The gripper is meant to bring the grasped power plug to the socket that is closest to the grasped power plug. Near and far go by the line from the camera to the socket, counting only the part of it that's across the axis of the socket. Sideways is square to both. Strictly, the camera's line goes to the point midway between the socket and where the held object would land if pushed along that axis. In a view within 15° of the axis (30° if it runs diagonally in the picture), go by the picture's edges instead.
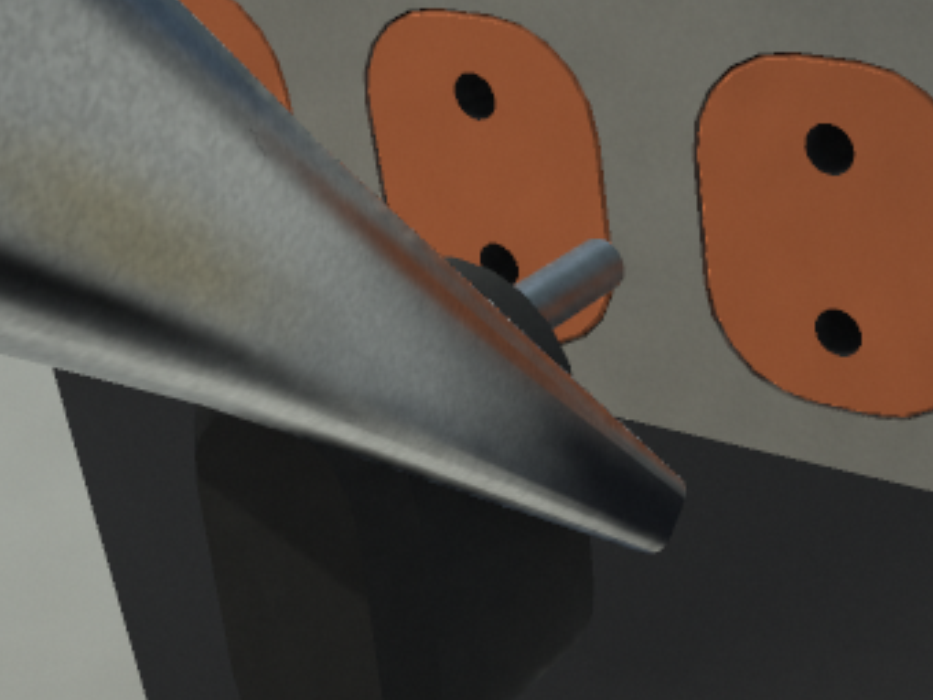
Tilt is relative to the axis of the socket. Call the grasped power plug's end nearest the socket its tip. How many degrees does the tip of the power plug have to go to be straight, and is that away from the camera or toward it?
3°, toward the camera

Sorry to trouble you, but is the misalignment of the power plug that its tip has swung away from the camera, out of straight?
Yes

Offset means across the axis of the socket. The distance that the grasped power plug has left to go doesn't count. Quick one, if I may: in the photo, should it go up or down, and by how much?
Down, 4.1 mm

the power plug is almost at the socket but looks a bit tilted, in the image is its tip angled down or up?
its tip is angled down.

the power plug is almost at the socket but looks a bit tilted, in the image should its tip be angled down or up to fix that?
its tip should be angled up.
